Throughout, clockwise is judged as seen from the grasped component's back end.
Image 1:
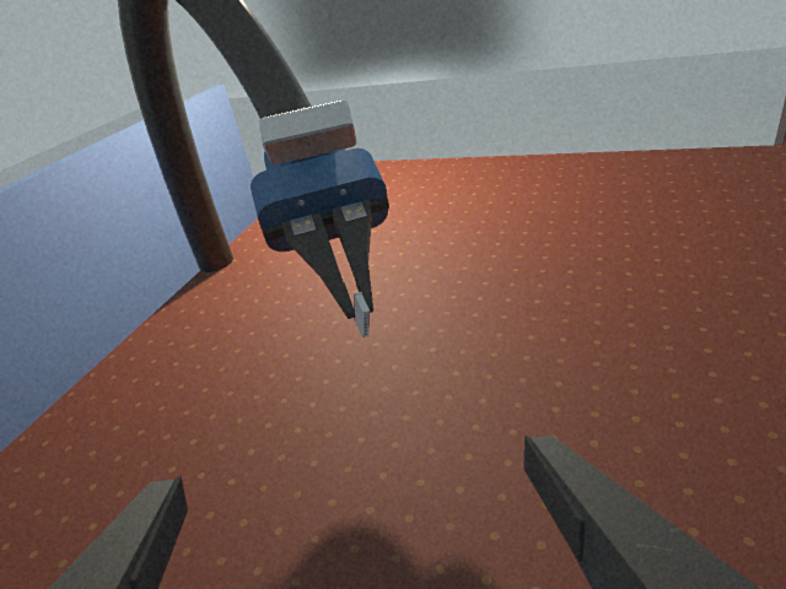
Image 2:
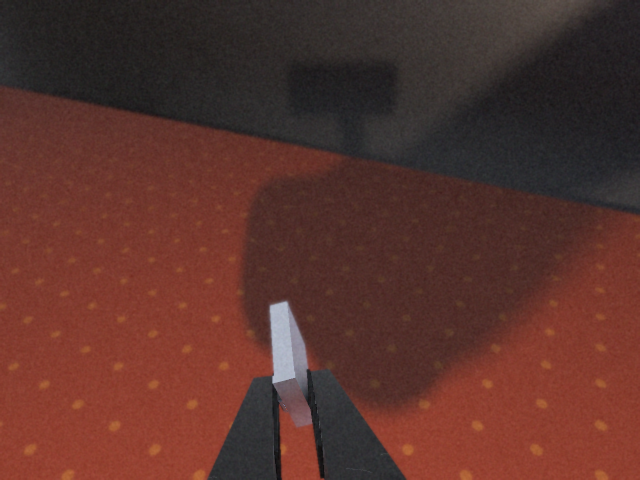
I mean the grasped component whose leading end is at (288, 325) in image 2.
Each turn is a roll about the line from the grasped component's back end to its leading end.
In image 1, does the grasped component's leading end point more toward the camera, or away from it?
toward
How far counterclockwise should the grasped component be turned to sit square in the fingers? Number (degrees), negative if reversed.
-12
